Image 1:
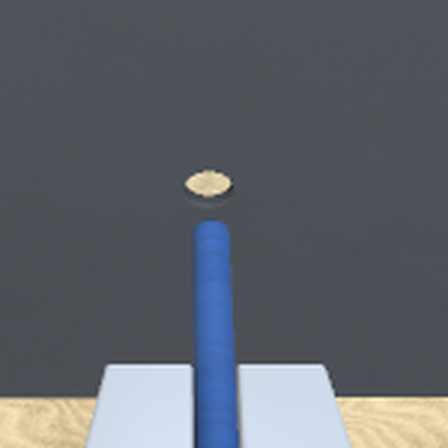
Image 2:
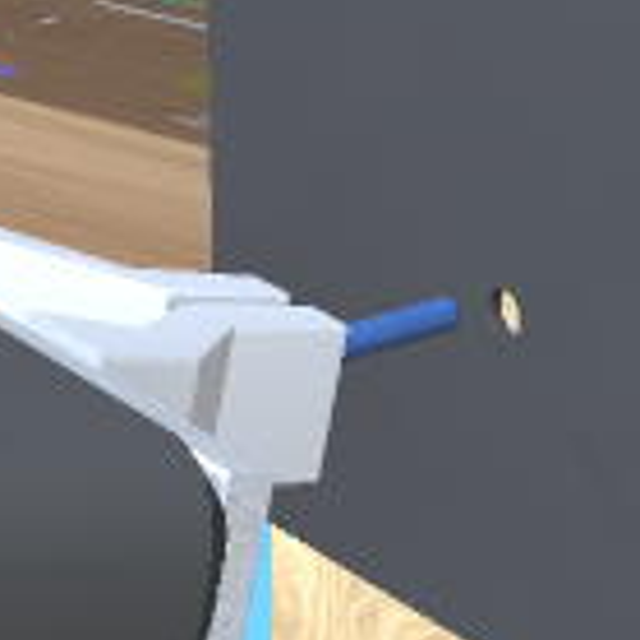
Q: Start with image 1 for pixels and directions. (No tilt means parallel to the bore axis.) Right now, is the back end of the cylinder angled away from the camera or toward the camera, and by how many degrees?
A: Away from the camera, 3 degrees

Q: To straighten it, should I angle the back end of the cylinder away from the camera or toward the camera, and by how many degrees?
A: Toward the camera, 3 degrees

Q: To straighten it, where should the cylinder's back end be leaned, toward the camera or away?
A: It should be leaned toward the camera.

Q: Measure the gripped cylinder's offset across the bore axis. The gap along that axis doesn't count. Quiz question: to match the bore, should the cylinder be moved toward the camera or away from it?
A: Away from it

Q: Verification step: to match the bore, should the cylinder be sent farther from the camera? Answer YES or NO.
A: YES

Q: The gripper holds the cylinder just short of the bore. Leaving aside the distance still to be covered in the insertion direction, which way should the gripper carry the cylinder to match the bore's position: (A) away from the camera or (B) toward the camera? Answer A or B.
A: A
